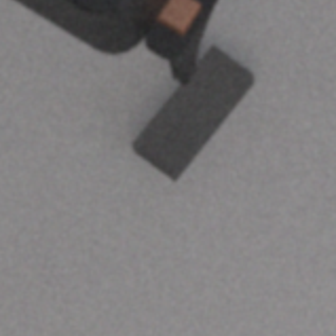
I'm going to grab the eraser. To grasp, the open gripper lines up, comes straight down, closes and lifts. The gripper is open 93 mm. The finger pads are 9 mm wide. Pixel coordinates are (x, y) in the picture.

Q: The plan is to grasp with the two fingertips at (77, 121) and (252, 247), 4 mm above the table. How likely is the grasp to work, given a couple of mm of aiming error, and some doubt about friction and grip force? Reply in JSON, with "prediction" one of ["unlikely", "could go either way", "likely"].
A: {"prediction": "unlikely"}
